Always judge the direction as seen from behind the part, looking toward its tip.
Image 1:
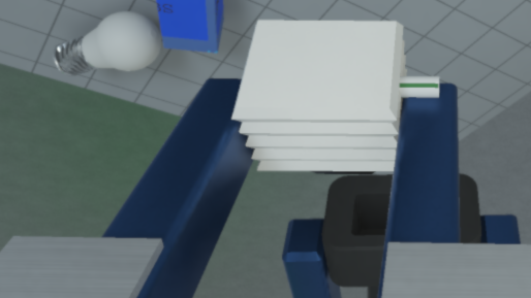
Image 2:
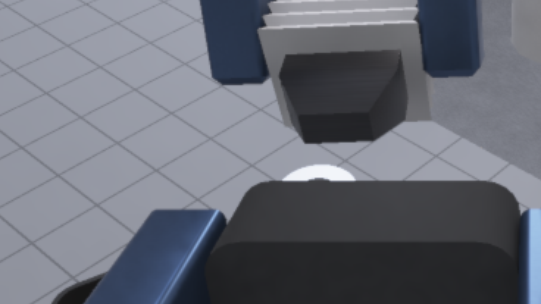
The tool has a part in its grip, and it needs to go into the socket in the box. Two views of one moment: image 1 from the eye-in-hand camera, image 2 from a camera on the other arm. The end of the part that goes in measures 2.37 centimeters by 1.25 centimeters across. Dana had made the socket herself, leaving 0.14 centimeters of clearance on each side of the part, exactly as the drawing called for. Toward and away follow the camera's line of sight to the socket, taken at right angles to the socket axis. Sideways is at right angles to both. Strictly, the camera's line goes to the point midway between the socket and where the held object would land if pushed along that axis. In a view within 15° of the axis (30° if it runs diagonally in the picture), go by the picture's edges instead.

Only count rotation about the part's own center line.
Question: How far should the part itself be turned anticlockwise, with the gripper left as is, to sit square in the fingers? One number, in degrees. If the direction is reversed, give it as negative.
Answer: 0
